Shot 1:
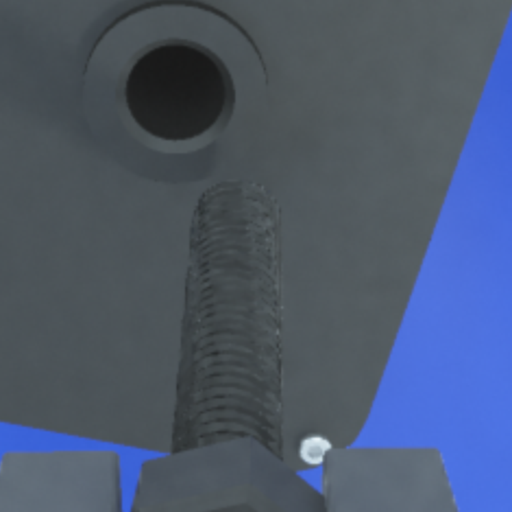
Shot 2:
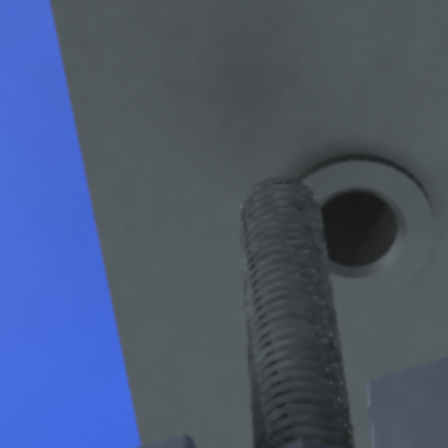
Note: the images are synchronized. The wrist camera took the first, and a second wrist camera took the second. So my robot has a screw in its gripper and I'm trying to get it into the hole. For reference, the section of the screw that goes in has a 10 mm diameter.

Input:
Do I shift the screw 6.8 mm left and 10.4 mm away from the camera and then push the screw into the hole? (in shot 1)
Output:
Not yet. That move goes the wrong way. Shift the screw 6.8 mm left and 10.4 mm toward the camera. Then guide it straight in.
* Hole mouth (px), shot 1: (175, 97)
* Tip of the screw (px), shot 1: (236, 218)
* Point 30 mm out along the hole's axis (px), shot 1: (170, 224)
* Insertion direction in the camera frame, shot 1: [0.00, -0.63, 0.78]
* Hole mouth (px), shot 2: (355, 233)
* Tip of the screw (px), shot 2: (280, 211)
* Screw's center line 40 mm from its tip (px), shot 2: (300, 406)
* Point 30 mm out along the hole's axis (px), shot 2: (368, 363)
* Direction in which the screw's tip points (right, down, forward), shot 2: [-0.06, -0.64, 0.77]
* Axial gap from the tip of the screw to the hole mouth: 8.3 mm
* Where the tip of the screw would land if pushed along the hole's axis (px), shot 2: (279, 180)
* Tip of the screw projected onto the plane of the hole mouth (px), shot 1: (235, 185)
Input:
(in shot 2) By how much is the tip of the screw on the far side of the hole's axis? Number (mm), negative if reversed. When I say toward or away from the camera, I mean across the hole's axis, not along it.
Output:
-8.3
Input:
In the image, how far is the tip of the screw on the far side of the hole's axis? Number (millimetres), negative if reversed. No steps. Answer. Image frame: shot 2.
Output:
-8.3
